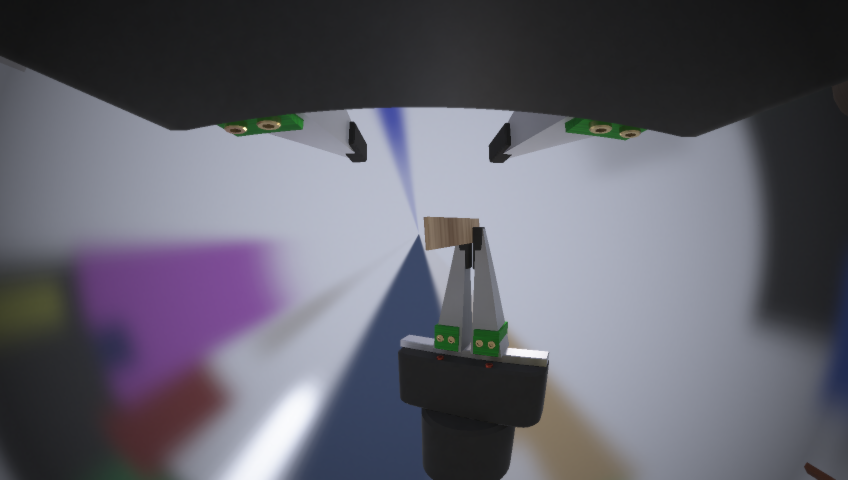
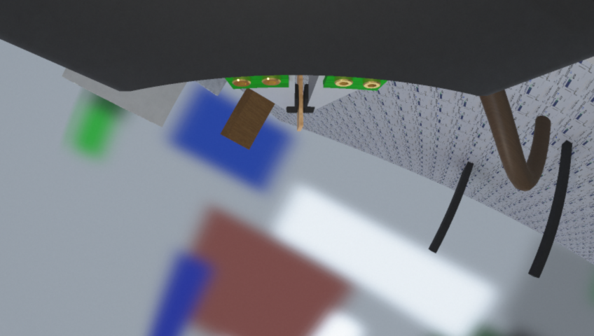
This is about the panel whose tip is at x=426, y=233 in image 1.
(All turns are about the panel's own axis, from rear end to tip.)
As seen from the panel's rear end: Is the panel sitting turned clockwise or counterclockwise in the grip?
clockwise
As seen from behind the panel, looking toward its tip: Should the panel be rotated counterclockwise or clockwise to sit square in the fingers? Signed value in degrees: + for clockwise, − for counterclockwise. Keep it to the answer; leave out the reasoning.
-3
